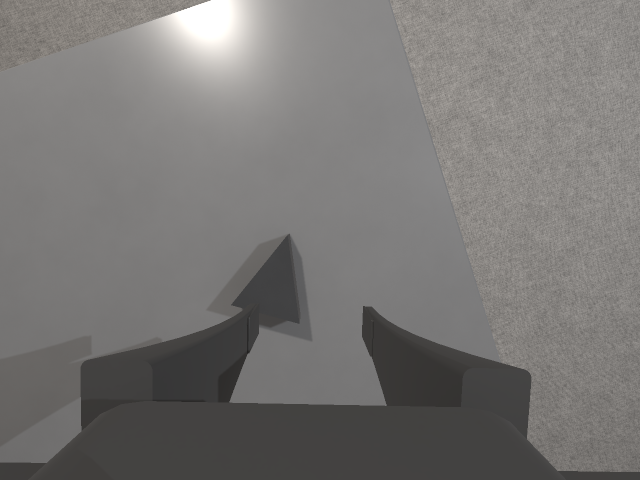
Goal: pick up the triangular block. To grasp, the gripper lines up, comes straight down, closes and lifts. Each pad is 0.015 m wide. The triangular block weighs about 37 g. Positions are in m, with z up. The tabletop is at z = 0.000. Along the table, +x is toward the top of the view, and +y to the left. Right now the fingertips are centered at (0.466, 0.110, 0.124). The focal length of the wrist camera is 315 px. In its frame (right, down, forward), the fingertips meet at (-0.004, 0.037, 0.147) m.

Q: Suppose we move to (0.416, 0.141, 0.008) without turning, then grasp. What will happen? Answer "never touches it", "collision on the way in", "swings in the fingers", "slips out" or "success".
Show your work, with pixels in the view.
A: Open fingertips: (246, 333) and (303, 334)
Their height above the table: 0.008 m
Way in: clear.
Between the pads: nothing. They close 0.007 m to the side of it.
Answer: never touches it

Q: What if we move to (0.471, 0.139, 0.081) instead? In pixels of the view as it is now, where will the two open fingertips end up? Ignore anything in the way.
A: (222, 288) and (303, 290)
